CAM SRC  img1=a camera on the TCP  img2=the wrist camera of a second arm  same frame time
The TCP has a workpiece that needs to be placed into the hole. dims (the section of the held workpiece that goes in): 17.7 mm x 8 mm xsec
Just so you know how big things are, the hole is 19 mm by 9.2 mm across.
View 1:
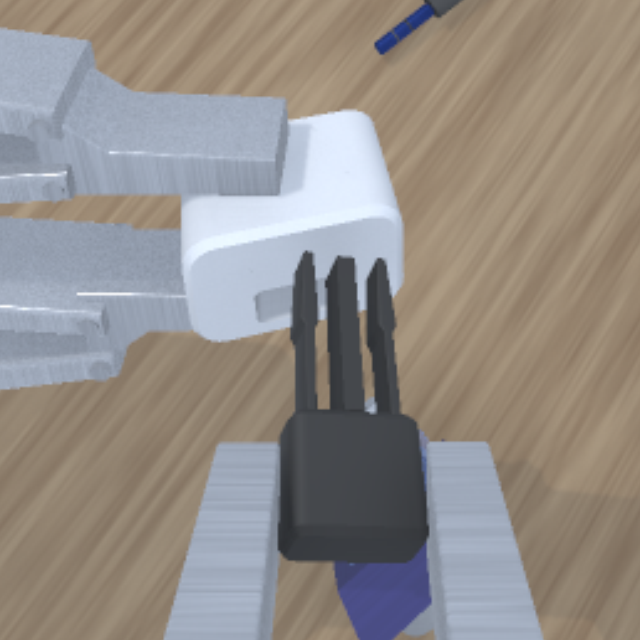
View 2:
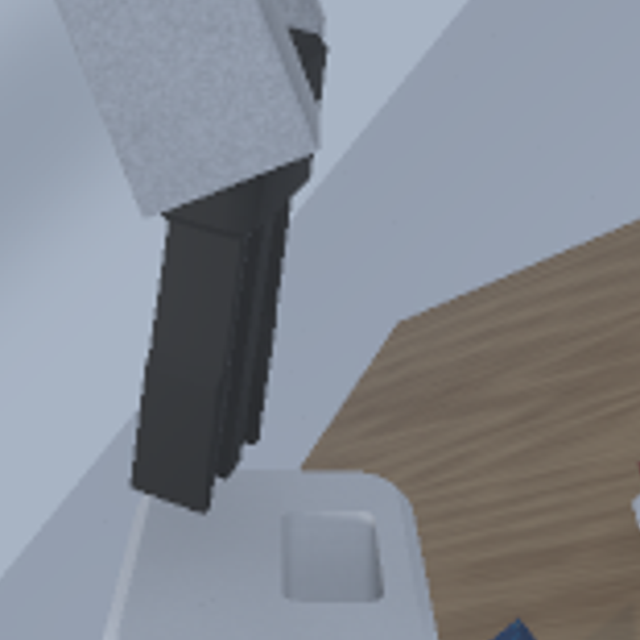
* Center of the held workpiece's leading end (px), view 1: (339, 267)
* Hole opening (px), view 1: (303, 298)
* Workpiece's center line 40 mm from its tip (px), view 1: (354, 538)
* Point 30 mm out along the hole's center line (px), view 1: (329, 465)
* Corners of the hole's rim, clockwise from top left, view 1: (253, 292), (348, 272), (350, 303), (257, 324)
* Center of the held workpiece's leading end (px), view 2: (197, 462)
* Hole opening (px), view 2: (330, 553)
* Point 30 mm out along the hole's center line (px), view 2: (329, 209)
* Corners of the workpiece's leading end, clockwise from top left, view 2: (190, 415), (260, 438), (204, 515), (128, 487)
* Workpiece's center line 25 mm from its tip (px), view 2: (233, 205)
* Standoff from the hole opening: 5.1 mm
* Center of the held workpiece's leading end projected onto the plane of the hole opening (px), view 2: (196, 519)
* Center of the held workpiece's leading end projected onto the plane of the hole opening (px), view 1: (335, 243)
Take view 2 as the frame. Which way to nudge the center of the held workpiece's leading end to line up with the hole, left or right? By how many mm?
Right, 13.1 mm
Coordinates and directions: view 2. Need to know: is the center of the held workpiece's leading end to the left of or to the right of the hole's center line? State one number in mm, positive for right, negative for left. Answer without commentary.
-13.1
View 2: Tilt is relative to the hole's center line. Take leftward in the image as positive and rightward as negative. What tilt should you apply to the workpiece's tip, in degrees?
-8°
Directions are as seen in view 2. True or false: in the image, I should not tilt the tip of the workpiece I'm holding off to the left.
True
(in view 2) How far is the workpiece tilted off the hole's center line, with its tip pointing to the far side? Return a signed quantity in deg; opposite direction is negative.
8
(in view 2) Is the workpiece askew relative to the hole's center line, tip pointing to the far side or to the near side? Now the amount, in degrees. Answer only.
Far side, 8°
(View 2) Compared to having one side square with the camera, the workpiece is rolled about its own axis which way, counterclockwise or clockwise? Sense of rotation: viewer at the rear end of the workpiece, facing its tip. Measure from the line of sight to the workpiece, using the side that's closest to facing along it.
Clockwise
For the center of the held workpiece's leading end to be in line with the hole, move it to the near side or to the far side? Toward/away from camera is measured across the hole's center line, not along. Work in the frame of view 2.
Near side
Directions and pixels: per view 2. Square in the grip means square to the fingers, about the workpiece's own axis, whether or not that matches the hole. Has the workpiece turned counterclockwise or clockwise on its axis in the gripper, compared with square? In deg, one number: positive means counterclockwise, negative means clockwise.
-16
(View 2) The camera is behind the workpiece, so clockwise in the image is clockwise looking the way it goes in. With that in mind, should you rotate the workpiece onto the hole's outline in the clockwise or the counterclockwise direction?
Rotate it in the counterclockwise direction.
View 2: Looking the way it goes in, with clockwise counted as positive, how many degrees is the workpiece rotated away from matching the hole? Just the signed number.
+17
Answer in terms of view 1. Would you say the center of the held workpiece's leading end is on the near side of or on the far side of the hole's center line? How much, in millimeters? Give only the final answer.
Near side, 12.7 mm
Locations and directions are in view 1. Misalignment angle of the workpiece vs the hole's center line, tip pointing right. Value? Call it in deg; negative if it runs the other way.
8
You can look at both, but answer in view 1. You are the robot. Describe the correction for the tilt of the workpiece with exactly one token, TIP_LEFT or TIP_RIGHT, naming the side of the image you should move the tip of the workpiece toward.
TIP_LEFT
